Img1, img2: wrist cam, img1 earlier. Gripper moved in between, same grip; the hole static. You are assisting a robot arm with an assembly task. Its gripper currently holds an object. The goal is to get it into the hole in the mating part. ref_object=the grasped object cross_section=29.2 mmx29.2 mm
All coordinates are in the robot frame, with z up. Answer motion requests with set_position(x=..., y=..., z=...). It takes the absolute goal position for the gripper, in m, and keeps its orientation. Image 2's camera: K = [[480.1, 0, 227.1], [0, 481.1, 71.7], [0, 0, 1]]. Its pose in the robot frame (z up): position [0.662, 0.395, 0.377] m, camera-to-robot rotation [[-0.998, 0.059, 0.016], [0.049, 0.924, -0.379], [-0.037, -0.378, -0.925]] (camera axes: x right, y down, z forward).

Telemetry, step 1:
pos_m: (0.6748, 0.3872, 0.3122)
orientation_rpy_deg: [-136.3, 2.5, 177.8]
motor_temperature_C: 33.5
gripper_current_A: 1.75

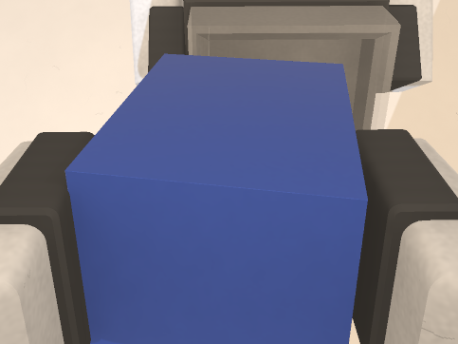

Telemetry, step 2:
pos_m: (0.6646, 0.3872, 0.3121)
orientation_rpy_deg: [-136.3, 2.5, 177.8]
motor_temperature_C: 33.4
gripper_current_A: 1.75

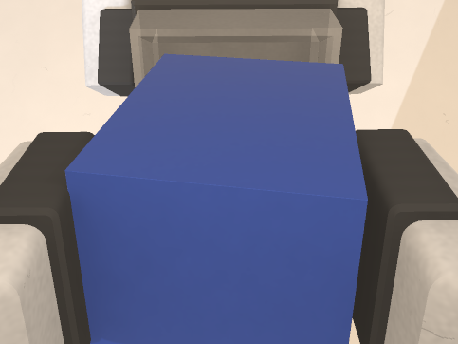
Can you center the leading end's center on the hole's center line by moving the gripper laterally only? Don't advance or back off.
set_position(x=0.6669, y=0.3882, z=0.3110)
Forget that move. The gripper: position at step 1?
(0.6748, 0.3872, 0.3122)
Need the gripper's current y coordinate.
0.3872 m
